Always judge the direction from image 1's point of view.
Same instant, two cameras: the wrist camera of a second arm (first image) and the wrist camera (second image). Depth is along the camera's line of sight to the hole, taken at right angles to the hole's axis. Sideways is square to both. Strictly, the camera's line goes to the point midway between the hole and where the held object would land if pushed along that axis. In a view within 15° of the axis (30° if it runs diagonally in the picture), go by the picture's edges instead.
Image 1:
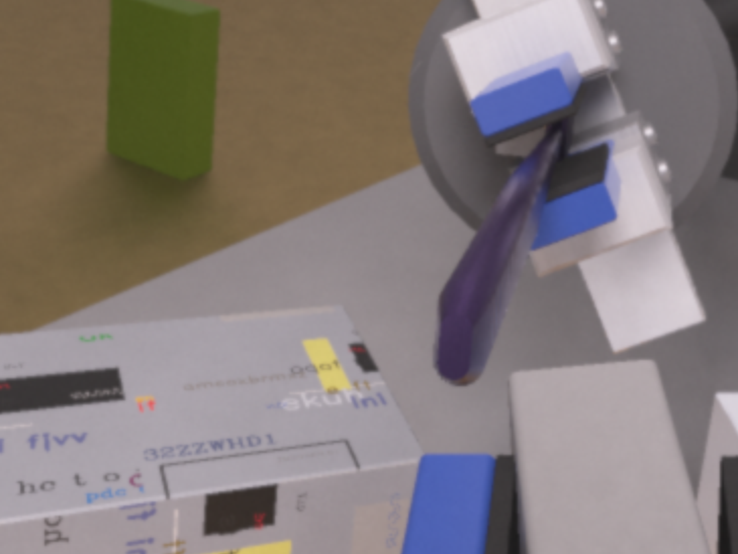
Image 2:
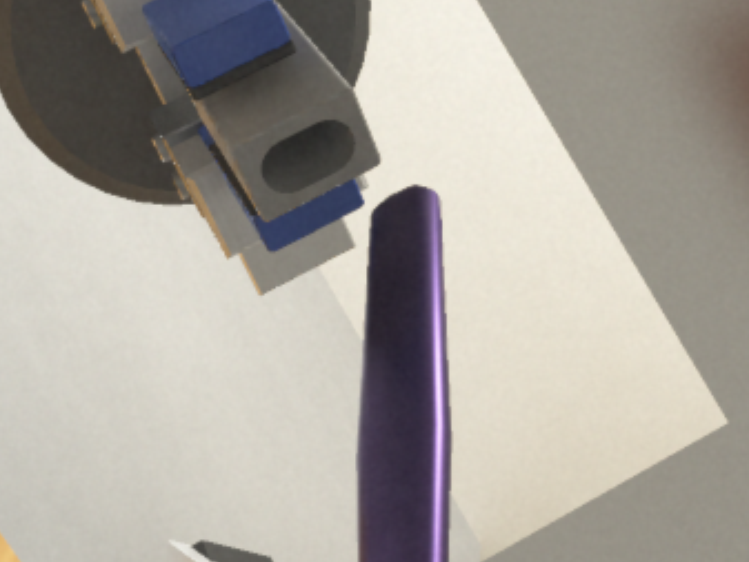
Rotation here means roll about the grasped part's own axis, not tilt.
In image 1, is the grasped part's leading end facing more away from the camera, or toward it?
Toward
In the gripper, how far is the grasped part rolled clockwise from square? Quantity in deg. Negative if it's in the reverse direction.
27
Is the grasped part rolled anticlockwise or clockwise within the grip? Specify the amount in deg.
27 degrees clockwise
